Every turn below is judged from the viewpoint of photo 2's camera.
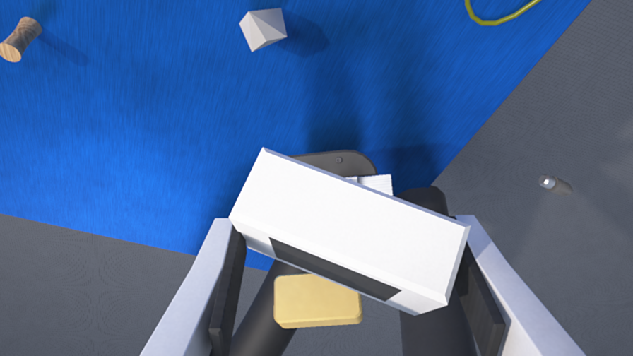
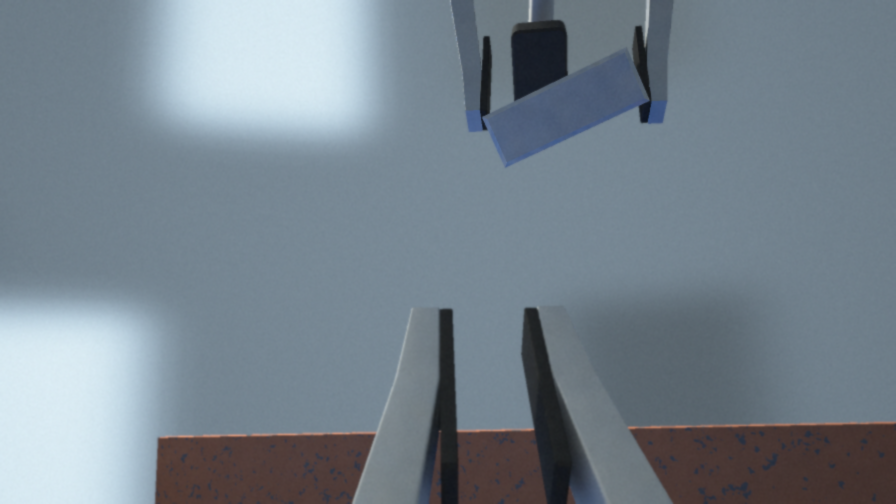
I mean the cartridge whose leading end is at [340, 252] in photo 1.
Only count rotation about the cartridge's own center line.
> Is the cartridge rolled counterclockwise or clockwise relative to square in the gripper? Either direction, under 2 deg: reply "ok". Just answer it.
Counterclockwise
